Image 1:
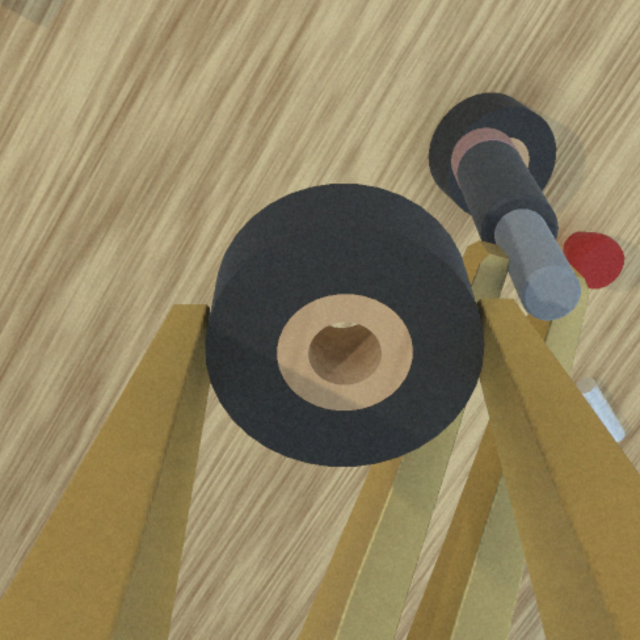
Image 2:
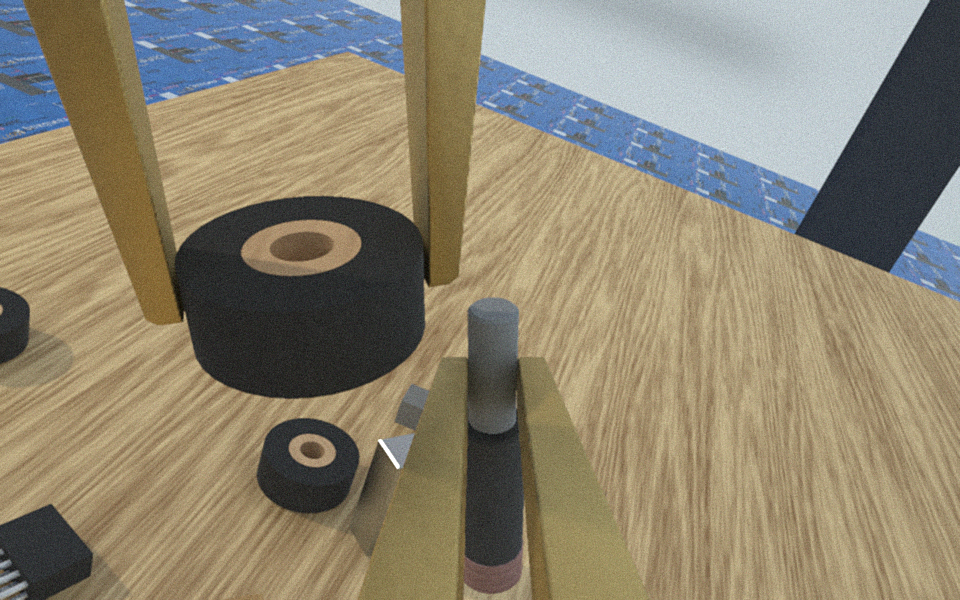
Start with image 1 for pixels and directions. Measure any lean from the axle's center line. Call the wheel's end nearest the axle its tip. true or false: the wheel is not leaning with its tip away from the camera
true
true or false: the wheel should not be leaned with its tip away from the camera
false
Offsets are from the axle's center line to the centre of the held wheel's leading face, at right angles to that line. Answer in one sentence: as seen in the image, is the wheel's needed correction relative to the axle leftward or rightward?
Its needed correction is rightward.
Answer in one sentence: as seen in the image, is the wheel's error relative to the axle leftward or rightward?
Its error is leftward.
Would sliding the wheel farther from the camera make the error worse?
No
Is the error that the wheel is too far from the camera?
No
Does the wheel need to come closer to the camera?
No.
